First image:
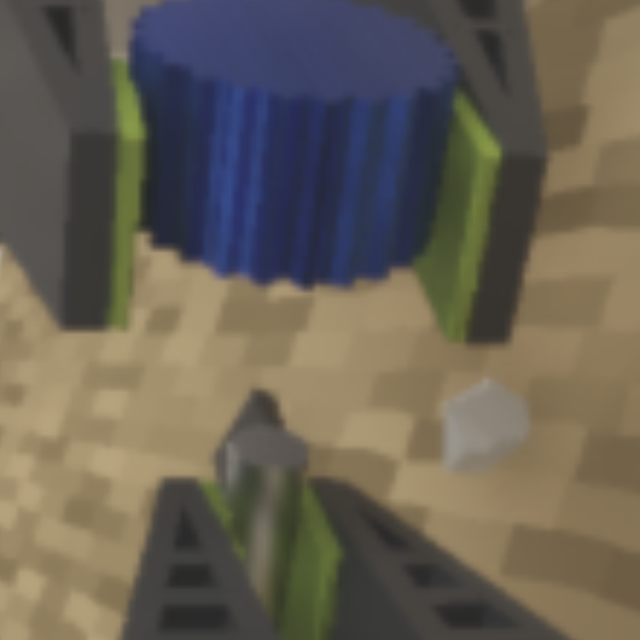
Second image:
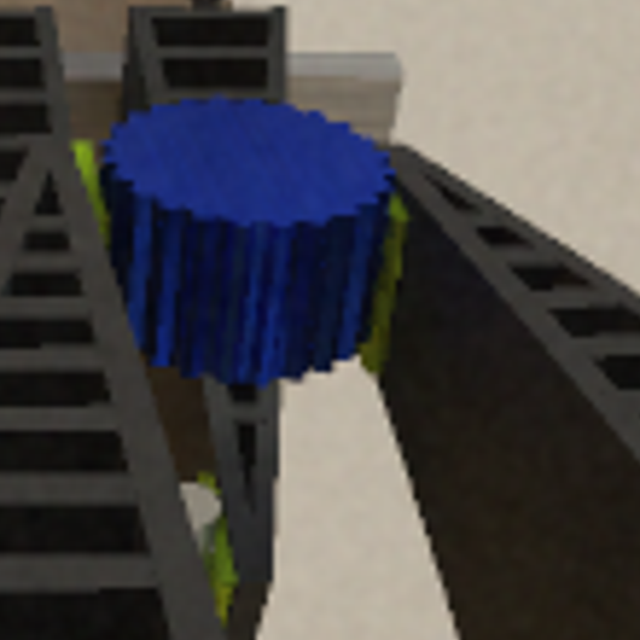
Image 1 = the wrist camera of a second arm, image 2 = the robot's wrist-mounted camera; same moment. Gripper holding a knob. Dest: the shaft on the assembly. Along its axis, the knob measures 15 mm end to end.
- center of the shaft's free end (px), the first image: (270, 447)
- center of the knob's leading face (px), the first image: (275, 214)
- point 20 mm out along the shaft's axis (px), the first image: (297, 242)
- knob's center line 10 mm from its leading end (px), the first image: (289, 99)
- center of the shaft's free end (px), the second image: (185, 503)
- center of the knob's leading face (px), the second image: (232, 307)
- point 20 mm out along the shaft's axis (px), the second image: (207, 333)
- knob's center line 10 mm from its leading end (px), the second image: (243, 209)
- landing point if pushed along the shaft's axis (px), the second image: (205, 501)
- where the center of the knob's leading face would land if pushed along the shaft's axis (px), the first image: (247, 448)
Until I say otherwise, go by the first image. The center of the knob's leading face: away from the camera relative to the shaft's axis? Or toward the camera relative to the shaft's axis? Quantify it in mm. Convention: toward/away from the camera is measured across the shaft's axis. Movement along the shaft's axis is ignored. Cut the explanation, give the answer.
toward, 0.7 mm
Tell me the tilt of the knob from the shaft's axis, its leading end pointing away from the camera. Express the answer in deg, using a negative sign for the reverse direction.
1
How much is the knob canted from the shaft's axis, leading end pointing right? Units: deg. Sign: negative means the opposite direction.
-1
